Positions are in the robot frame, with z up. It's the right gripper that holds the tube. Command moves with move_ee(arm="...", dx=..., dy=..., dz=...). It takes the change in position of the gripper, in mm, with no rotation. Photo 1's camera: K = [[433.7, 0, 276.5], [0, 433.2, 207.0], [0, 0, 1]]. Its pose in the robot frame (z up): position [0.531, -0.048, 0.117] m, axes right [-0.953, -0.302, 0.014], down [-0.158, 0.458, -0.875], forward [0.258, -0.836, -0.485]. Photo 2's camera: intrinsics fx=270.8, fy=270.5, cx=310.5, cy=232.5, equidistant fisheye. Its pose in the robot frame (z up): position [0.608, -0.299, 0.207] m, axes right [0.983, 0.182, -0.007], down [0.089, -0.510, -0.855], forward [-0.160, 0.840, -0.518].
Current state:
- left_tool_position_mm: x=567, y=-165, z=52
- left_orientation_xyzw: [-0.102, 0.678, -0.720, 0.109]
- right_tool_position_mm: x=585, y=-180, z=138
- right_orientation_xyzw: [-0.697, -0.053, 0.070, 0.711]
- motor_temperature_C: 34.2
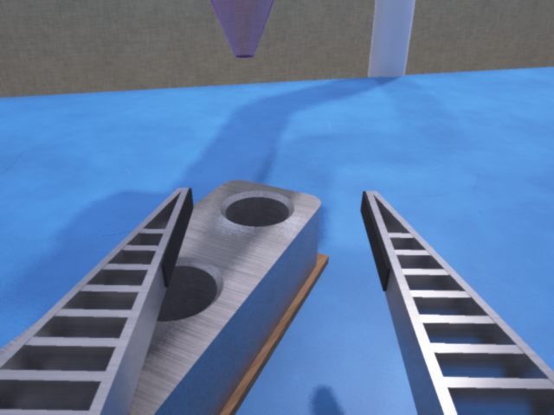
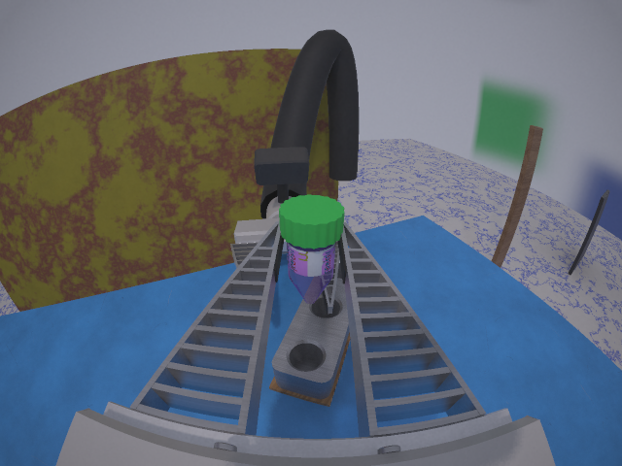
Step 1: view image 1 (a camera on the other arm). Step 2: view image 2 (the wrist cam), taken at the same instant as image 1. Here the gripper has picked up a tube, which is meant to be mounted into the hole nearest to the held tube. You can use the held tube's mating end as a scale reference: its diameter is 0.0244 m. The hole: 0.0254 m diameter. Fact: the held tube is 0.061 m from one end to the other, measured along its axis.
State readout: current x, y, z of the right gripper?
x=585, y=-180, z=138

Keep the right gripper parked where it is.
move_ee(arm="right", dx=0, dy=0, dz=0)

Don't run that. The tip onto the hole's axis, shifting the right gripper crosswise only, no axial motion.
move_ee(arm="right", dx=-3, dy=-2, dz=0)
